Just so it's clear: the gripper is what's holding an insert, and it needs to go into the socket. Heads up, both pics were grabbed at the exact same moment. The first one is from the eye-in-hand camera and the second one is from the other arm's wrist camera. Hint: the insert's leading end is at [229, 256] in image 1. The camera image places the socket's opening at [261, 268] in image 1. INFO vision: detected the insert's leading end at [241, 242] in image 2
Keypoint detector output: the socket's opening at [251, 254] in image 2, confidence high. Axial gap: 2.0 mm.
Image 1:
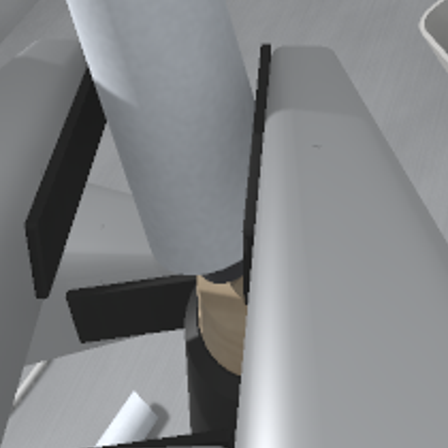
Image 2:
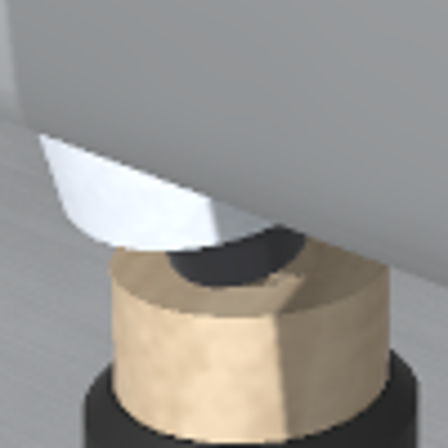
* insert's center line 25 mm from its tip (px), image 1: [159, 33]
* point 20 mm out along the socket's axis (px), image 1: [260, 115]
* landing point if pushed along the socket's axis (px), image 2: [242, 284]
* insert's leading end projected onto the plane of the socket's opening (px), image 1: [229, 270]
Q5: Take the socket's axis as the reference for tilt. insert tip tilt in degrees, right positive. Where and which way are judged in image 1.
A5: 14
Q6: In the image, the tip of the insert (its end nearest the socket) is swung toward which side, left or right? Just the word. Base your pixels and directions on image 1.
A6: right
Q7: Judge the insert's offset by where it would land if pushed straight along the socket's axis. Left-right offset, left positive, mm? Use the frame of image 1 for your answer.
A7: 3.2 mm
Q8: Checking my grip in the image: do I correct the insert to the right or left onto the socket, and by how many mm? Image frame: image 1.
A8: Right, 3.2 mm
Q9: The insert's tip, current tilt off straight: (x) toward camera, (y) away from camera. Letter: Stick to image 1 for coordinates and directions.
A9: x
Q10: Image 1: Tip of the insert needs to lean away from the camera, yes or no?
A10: Yes
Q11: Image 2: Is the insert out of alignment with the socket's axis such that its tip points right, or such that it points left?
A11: right
